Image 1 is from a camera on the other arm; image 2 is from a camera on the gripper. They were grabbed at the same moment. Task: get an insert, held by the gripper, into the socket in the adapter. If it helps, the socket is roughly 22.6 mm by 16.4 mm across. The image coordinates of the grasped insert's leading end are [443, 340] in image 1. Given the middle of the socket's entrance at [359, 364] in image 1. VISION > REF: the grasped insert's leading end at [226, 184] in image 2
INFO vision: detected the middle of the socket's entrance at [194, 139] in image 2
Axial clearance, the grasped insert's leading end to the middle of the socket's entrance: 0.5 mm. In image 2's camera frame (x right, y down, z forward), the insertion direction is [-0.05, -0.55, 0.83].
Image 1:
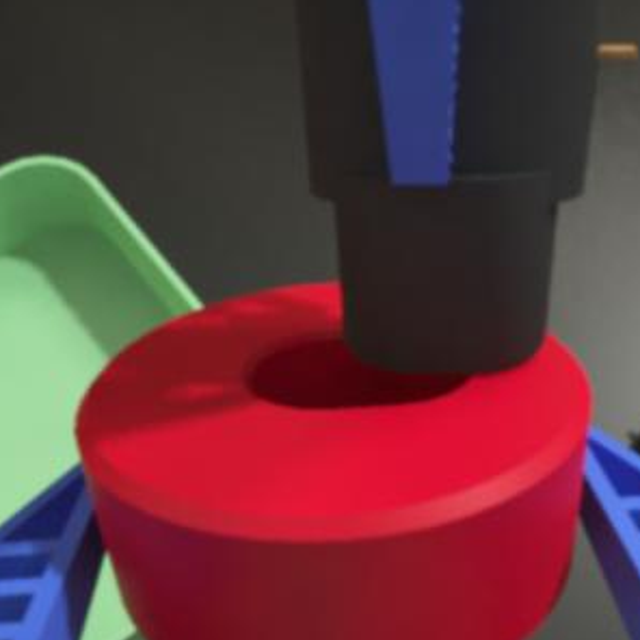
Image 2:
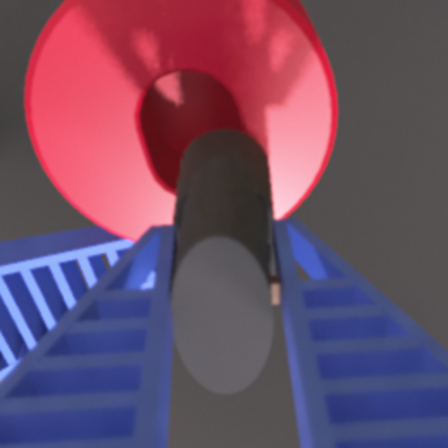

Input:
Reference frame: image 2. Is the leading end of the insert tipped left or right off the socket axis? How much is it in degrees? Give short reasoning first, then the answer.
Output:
Leading end at [226, 184]
30 mm back along its center line: [223, 292]
If it were straight, that would be at [228, 291]
The difference has a component of 4.6 px left
At about 7.49 px/mm, that's 4.6 / 7.49 = 0.6 mm
Its rear end leans asin(0.6 / 30) = 1° that way, so its leading end points right
So: right, 1°
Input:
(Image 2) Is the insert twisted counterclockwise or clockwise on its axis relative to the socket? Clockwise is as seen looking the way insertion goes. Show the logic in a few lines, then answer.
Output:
Across its leading end, its midline runs from [184, 185] to [268, 182]
Matched to the socket, that would run from [185, 191] to [267, 176]
So it's rolled about 10° clockwise
So: clockwise
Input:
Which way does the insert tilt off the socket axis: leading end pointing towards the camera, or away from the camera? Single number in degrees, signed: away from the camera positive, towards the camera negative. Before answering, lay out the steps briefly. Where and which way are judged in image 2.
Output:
Leading end at [226, 184]
30 mm back along its center line: [223, 292]
If it were straight, that would be at [228, 291]
The difference has a component of 1.1 px away from the camera
At about 5.93 px/mm, that's 1.1 / 5.93 = 0.2 mm
Its rear end leans asin(0.2 / 30) = 0° that way
So: 0
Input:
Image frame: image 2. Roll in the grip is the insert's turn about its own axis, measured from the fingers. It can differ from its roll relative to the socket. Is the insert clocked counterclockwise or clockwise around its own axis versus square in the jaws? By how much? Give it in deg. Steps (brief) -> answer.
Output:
Across its leading end, its midline runs from [184, 185] to [268, 182]
Square in the fingers, that would run from [184, 185] to [268, 182]
So it's rolled about 0°
So: 0°
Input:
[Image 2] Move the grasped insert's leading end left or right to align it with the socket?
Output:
left
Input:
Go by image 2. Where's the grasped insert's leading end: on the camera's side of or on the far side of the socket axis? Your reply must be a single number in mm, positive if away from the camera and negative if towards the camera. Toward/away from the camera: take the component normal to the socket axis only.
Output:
+7.9
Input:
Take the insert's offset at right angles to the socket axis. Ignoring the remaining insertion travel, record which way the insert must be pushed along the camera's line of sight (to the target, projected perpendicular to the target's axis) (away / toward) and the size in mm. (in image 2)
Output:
Toward, 7.9 mm
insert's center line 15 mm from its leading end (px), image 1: [445, 196]
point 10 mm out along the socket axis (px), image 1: [354, 269]
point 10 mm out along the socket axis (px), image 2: [191, 166]
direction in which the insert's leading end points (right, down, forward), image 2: [-0.03, -0.56, 0.83]
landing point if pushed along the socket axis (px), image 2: [226, 182]
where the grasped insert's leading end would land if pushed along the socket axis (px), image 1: [443, 344]
